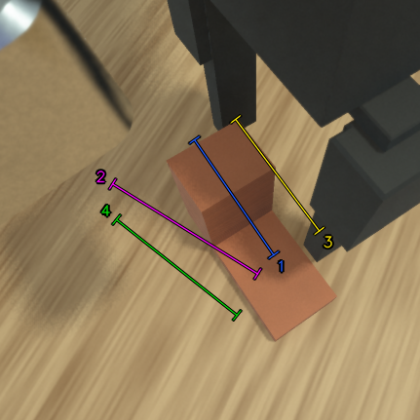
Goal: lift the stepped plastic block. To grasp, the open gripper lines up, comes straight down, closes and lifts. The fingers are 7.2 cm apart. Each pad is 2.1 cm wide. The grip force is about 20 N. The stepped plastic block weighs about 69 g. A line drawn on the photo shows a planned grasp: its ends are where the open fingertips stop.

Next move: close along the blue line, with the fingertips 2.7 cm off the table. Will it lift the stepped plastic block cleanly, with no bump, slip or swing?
Yes
